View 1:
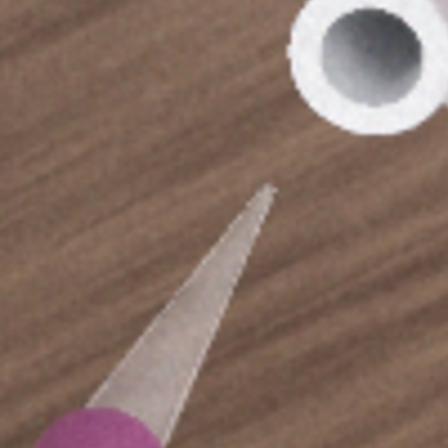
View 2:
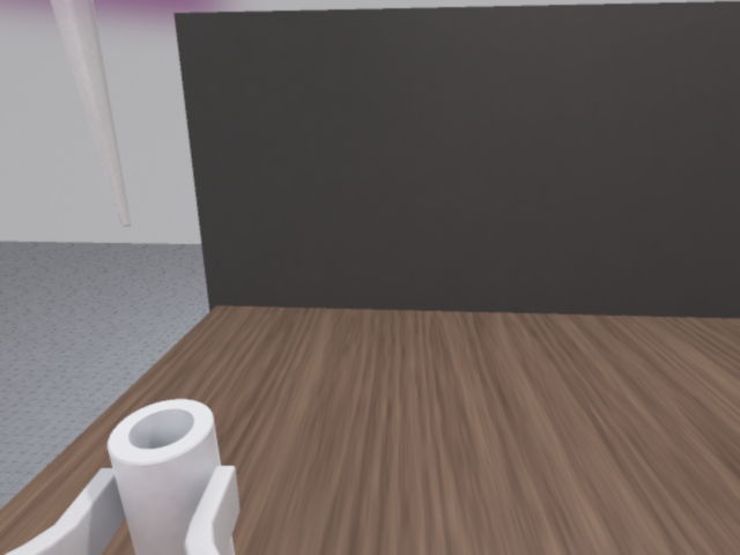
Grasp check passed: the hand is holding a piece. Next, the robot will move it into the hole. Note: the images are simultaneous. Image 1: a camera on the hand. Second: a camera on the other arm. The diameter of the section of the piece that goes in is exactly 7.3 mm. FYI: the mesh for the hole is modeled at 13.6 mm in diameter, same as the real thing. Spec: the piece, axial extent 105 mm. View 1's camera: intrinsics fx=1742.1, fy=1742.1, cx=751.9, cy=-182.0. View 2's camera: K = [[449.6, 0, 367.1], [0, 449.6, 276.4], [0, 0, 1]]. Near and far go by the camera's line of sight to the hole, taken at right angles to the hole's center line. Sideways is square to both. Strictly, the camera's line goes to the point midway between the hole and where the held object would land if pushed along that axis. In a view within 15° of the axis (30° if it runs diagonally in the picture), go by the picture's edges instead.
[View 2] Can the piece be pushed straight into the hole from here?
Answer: Not yet. Swing the piece's rear end 2 degrees right and 2 degrees to the far side, pivoting on its leading end. Then guide it straight in.
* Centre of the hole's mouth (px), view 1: (372, 57)
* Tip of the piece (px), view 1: (267, 191)
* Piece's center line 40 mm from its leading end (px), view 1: (148, 389)
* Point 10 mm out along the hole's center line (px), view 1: (353, 85)
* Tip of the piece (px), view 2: (126, 226)
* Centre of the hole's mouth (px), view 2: (162, 427)
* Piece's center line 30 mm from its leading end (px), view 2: (82, 42)
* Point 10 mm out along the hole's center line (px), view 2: (154, 389)
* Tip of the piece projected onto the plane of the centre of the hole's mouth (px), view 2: (168, 431)
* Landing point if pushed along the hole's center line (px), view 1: (371, 41)
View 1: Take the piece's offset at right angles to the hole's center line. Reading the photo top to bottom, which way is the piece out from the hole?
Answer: Toward the top
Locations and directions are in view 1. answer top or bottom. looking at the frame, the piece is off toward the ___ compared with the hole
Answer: top
